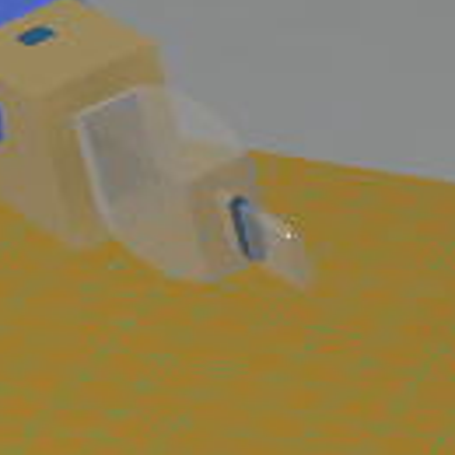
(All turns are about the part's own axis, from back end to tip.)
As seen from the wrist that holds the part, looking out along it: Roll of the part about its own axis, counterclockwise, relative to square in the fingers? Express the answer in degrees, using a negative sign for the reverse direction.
-12
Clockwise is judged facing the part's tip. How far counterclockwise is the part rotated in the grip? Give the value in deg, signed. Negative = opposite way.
12
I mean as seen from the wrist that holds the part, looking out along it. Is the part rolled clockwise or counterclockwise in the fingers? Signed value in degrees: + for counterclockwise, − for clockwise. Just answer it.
-12
